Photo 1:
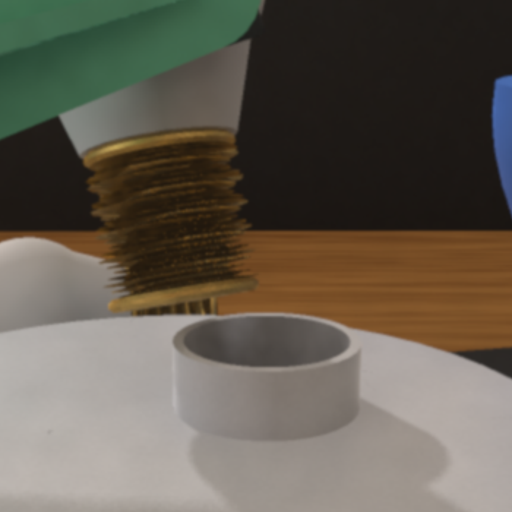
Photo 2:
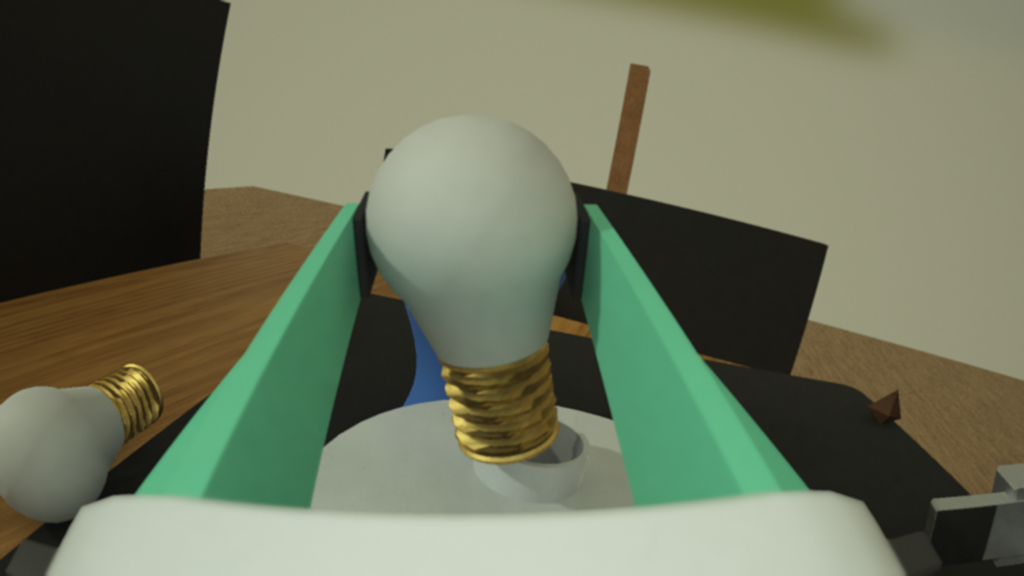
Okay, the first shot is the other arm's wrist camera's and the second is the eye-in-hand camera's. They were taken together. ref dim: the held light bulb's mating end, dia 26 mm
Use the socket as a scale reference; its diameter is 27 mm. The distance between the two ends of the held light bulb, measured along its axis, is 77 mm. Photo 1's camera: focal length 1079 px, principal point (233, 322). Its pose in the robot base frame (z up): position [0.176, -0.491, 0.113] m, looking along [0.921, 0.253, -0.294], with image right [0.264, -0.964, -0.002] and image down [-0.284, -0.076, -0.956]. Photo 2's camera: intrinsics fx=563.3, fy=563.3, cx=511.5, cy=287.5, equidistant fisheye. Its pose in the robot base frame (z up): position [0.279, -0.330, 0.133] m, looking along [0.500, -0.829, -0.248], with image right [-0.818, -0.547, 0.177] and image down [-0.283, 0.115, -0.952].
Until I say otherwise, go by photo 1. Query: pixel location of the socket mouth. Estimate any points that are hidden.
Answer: (266, 339)

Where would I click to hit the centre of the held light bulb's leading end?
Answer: (184, 301)

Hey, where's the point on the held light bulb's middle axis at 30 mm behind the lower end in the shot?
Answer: (154, 120)

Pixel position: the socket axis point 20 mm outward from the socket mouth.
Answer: (267, 217)

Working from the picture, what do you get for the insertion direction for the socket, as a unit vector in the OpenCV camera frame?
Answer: [0.00, 0.96, 0.29]

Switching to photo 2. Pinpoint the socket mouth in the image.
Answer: (535, 436)

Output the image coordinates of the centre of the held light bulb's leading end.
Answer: (508, 436)

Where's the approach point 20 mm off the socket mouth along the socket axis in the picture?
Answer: (550, 370)

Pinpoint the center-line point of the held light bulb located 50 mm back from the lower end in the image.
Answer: (474, 239)

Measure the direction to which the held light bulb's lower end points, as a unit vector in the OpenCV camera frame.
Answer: [0.14, 0.94, 0.31]

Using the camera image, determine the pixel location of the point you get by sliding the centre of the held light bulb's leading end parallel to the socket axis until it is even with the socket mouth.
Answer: (504, 454)

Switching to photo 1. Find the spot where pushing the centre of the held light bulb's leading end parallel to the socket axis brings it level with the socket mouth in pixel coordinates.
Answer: (185, 332)

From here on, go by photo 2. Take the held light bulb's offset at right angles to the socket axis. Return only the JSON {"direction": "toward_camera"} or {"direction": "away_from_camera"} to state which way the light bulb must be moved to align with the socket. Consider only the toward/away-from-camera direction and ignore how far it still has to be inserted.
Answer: {"direction": "away_from_camera"}

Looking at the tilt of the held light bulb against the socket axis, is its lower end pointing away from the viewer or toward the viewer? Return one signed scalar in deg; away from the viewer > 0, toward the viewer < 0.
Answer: 6
